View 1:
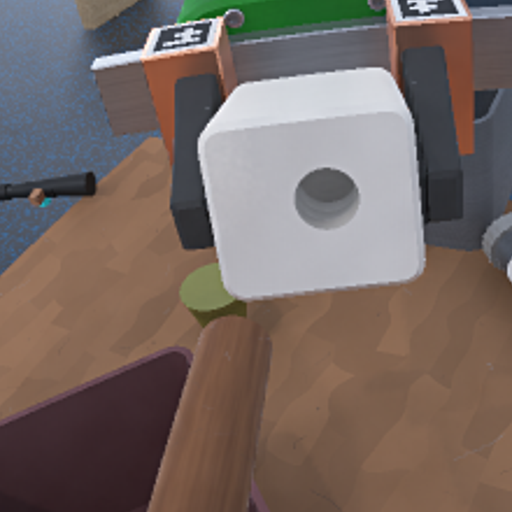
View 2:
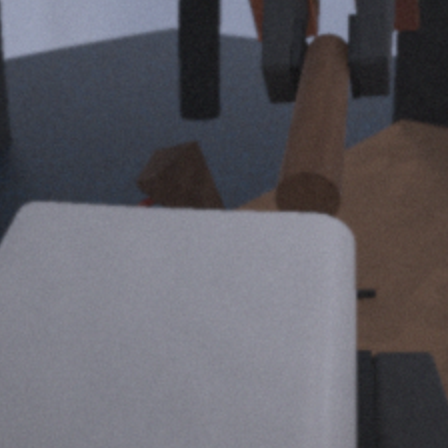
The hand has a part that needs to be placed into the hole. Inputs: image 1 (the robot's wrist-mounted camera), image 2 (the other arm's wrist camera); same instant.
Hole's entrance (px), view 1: [326, 199]
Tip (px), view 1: [235, 347]
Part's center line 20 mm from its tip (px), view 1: [213, 444]
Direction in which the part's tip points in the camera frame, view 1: [0.01, -0.51, 0.86]
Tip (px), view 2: [307, 199]
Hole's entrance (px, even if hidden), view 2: [173, 297]
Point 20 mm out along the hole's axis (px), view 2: [203, 185]
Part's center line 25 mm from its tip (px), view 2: [319, 120]
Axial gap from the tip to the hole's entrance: 29.1 mm
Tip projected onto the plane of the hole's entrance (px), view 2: [296, 354]
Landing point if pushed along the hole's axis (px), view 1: [255, 264]
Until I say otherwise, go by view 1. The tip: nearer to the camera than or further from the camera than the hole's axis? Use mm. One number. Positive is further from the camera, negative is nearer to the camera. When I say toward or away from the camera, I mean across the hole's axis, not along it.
13.6
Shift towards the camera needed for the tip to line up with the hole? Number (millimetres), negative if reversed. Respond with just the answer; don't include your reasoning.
13.6
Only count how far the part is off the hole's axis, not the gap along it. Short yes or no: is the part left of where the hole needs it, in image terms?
Yes
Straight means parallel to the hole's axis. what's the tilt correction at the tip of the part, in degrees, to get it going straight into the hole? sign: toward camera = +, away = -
-5.0°
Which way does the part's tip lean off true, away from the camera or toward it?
Toward
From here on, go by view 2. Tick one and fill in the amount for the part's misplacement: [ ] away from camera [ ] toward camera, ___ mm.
Away from camera, 7.3 mm
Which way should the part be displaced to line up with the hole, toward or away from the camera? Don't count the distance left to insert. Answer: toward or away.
toward
